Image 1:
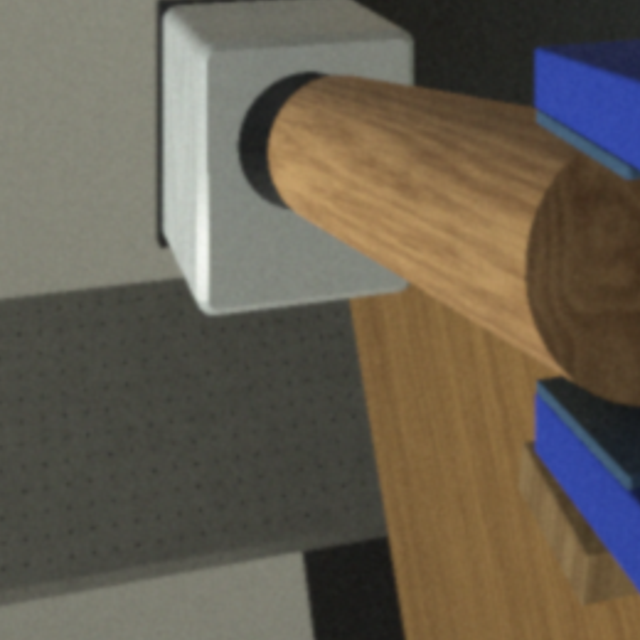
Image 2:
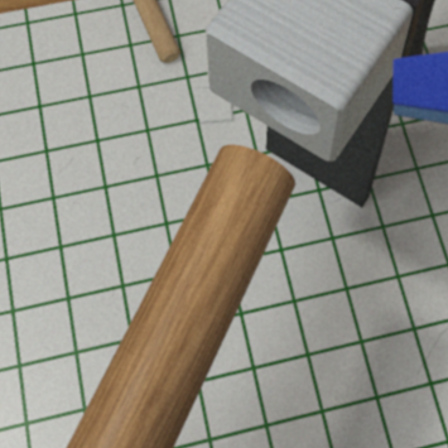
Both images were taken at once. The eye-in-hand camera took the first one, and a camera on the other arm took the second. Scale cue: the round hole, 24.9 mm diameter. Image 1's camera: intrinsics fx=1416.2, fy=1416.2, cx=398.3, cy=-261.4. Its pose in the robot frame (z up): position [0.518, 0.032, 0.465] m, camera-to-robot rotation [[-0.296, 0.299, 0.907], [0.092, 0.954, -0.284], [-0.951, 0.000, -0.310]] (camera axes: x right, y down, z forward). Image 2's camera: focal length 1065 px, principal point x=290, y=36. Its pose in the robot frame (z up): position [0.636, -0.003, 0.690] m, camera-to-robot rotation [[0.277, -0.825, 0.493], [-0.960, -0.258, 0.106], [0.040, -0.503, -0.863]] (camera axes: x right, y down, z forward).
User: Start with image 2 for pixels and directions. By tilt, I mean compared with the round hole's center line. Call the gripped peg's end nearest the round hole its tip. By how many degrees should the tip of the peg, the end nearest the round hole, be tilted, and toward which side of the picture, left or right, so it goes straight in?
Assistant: 9° to the right

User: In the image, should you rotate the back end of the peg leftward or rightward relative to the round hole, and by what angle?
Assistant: Leftward, 9°

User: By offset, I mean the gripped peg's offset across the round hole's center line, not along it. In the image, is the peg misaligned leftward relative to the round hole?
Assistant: No
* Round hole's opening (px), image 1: x=305, y=141
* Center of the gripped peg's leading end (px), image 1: x=340, y=150
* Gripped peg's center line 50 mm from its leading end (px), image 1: x=438, y=186
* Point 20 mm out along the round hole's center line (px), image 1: x=335, y=171
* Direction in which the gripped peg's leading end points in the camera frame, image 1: [-0.30, 0.17, 0.94]
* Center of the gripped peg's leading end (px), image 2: x=257, y=168
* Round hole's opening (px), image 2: x=285, y=107
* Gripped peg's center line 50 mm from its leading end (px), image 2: x=180, y=324
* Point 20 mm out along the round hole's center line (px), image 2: x=248, y=158
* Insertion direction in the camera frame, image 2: [0.54, -0.72, 0.44]
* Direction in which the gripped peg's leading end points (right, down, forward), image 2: [0.40, -0.78, 0.48]
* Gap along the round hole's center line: 0.0209 m
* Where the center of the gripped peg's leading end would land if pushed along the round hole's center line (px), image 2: x=295, y=114
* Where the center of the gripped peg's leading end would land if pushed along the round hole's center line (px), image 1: x=309, y=119

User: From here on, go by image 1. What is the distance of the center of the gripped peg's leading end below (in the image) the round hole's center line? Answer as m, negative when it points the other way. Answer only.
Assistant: -0.0038
